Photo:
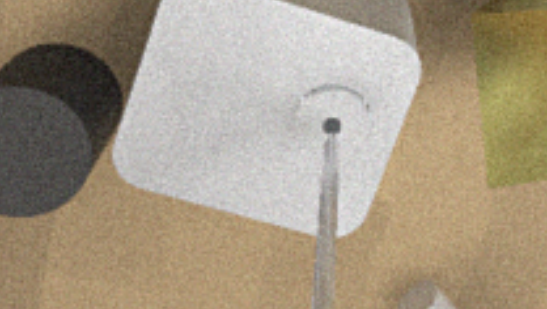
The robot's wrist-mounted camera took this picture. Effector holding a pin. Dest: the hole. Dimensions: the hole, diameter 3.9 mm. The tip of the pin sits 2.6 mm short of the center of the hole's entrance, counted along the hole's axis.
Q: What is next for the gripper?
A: It's lined up and straight, so slide it straight in.
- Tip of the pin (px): (332, 133)
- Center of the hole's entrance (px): (331, 126)
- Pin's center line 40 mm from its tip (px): (324, 266)
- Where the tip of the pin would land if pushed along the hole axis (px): (332, 126)
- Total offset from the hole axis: 0.3 mm
